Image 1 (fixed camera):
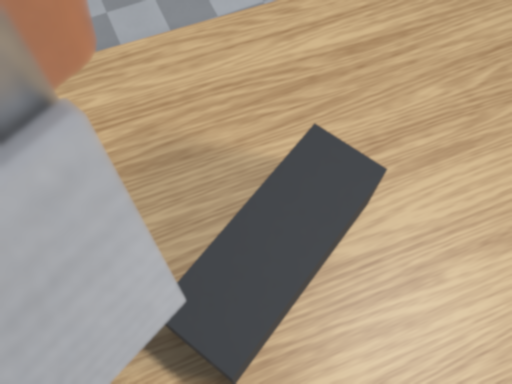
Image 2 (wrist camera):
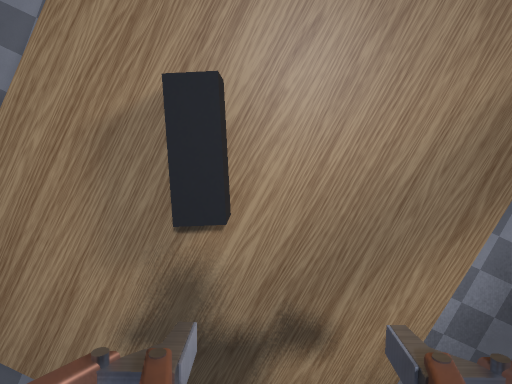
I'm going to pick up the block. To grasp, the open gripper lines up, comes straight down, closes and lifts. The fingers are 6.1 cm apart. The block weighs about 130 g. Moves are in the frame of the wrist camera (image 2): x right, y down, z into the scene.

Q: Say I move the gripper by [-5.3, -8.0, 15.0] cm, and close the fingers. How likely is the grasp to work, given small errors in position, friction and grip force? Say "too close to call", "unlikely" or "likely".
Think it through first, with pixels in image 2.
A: Open fingertips: [156, 147] and [240, 147]
Their height above the table: 1.6 cm
Way in: clear.
The fingers overlap it by 2.1 cm from their tips.
Width at the pads: 3.6 cm
Once gripped, the pads press on it head-on.
Weight: about 130 g
Center of mass: [199, 150], 0.3 cm horizontally from the middle of where it's gripped
The pads can hold that.
Answer: likely
